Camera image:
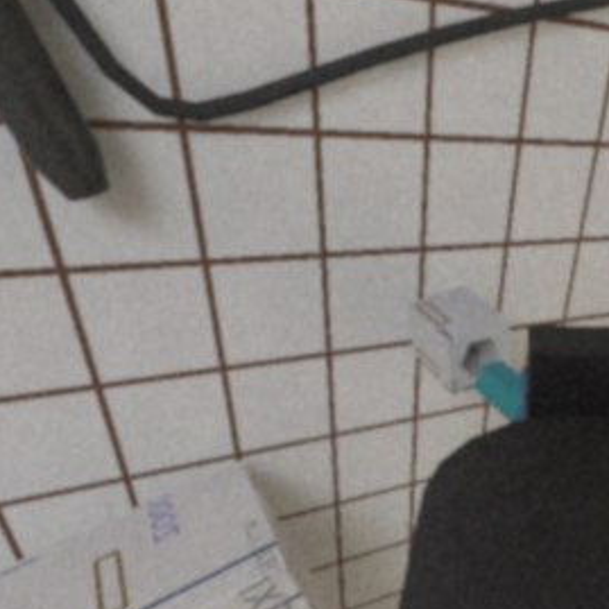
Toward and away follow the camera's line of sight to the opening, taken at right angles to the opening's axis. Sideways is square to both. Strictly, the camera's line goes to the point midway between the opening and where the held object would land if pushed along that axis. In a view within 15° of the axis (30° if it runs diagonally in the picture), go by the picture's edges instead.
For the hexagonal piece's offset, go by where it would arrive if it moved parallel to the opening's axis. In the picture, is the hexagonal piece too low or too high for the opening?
It's too low in the picture.

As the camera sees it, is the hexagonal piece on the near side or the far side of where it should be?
the far side

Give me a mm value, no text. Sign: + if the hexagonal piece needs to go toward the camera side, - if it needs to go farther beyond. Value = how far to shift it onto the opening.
3
